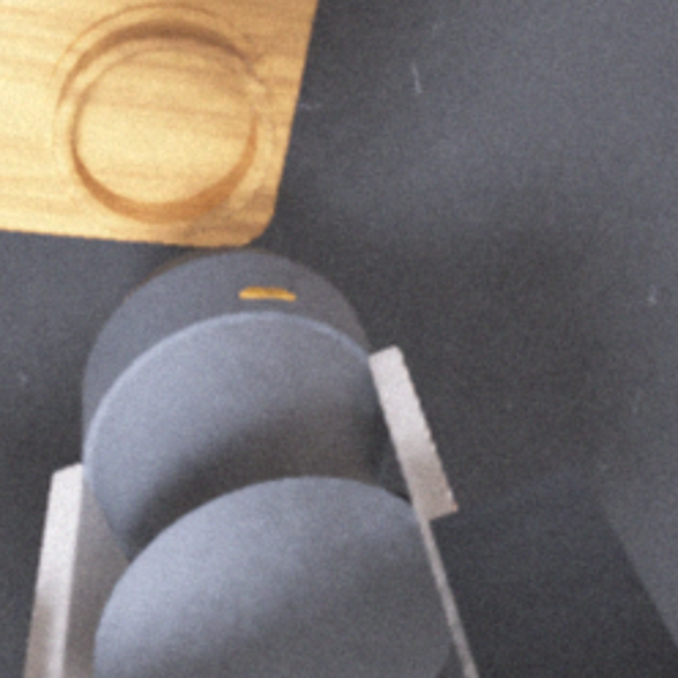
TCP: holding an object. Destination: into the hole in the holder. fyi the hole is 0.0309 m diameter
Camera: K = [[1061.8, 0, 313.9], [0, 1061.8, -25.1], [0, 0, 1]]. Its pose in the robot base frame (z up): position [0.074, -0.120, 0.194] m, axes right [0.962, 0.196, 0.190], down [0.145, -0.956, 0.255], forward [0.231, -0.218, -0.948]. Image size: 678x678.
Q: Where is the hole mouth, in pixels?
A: (165, 141)

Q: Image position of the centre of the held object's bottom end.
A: (220, 342)

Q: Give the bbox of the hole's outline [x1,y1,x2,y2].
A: [70, 53, 258, 226]

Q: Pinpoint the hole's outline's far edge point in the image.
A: (179, 224)

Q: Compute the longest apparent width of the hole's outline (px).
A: 189 px

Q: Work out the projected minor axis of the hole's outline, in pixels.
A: 171 px

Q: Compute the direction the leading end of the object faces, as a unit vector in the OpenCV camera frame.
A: [-0.21, -0.25, 0.95]

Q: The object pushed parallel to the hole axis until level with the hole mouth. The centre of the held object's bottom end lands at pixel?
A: (196, 210)

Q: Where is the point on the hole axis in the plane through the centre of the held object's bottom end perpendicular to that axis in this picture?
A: (182, 259)

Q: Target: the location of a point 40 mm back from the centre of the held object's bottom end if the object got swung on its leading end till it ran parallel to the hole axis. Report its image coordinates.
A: (263, 577)

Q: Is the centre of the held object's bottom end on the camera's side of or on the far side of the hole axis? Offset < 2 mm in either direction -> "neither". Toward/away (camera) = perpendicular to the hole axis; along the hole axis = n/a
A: far side

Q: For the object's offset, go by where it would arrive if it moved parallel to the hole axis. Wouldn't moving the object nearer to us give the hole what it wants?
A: Yes

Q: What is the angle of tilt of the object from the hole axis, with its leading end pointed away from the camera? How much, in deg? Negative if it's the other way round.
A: 0.2

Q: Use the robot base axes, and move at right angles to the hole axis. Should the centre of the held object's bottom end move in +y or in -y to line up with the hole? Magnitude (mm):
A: +y, 11.7 mm

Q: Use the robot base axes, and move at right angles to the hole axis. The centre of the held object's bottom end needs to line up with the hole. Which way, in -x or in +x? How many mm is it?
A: -x, 7.2 mm

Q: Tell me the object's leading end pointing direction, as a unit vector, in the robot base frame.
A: [-0.02, -0.01, -1.00]

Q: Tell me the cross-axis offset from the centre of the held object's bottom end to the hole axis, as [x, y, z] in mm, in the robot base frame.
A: [-7.2, 11.7, 0.0]

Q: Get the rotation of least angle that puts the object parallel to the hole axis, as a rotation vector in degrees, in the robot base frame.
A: [1, -1, 0]
